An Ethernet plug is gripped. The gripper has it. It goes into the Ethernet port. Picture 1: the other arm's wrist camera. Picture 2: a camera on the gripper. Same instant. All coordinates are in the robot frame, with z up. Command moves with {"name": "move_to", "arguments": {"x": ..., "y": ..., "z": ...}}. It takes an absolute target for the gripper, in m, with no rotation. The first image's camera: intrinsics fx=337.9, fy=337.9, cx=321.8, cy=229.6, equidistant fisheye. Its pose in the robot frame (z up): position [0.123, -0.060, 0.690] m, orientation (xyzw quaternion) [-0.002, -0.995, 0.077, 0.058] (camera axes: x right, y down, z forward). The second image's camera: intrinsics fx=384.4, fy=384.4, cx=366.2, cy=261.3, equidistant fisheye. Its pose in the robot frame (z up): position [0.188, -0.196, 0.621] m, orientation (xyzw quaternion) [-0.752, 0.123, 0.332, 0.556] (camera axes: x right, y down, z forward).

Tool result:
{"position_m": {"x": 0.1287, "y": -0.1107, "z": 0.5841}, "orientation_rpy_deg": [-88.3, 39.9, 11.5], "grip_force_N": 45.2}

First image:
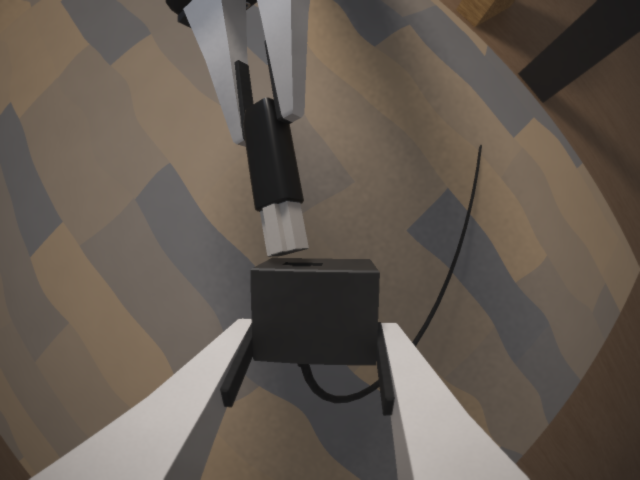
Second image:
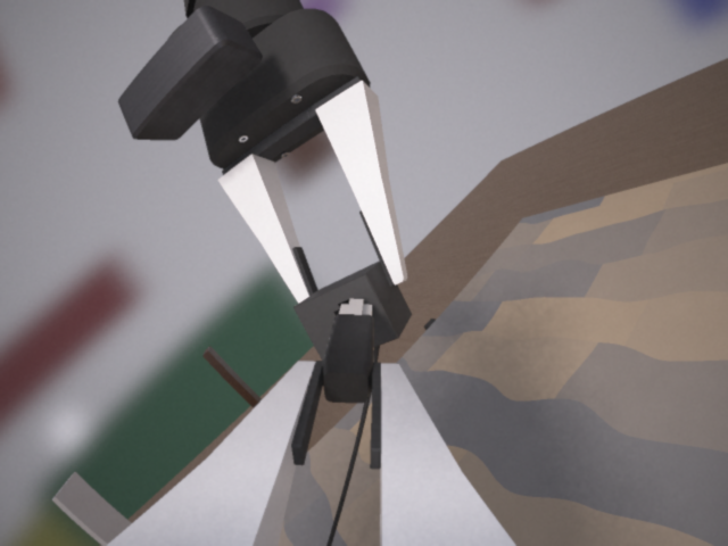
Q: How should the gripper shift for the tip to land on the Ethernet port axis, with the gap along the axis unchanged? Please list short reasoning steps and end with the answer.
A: Now at {"x": 0.1287, "y": -0.1107, "z": 0.5841}
Move by {"x": -0.0047, "y": 0.0001, "z": 0.0004}
x: 0.1287 - 0.0047 = 0.1240
y: -0.1107 + 0.0001 = -0.1106
z: 0.5841 + 0.0004 = 0.5845
So: {"name": "move_to", "arguments": {"x": 0.1240, "y": -0.1106, "z": 0.5845}}
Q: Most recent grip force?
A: 45.2 N
